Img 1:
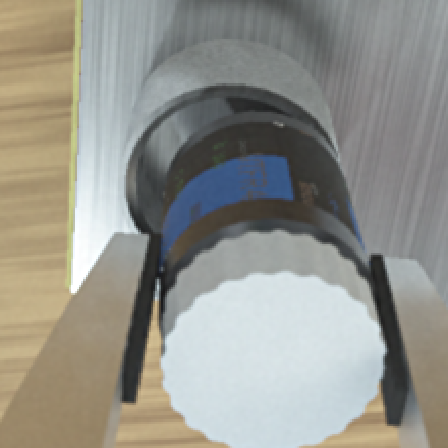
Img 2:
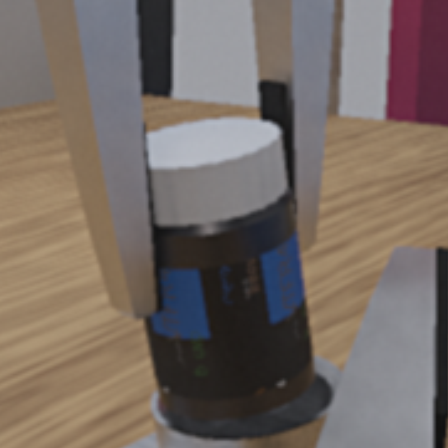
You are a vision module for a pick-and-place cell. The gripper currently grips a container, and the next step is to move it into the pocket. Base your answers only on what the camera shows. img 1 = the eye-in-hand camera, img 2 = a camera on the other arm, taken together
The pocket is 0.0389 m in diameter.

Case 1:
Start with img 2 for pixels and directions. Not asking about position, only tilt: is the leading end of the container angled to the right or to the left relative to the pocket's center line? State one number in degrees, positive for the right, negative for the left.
2

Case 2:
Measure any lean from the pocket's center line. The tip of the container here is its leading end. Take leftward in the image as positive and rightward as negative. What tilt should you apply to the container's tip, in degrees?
2°

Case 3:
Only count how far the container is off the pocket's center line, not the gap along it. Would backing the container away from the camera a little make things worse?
No

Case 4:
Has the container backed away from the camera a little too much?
No
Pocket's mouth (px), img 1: (231, 191)
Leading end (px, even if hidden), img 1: (254, 191)
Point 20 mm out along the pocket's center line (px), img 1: (231, 239)
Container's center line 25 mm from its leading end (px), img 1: (261, 256)
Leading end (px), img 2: (237, 388)
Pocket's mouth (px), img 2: (248, 391)
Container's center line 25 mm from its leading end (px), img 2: (221, 286)
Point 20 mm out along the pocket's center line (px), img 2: (238, 311)
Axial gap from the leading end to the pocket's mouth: 3.3 mm
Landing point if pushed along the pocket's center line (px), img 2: (239, 401)
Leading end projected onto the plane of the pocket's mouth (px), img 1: (254, 184)

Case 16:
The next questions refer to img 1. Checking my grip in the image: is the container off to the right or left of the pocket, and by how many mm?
Right, 4.7 mm

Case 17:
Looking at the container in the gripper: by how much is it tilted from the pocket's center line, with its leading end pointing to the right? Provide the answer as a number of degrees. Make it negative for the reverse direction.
-2

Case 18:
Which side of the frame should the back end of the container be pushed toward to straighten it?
Left
